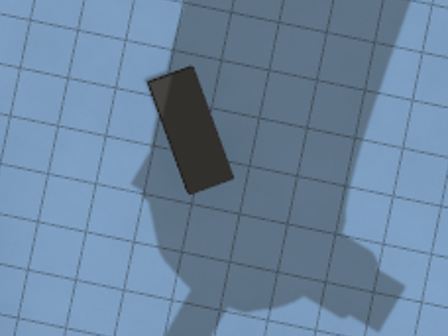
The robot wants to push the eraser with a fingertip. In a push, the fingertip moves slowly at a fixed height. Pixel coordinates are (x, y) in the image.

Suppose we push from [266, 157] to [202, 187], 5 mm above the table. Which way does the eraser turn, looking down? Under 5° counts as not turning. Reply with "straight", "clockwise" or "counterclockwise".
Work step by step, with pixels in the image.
In the image, it goes mostly left.
The center of mass is at [190, 129].
The push's line passes below the center of mass.
Pushing left, below the center of mass, turns it clockwise.
Answer: clockwise
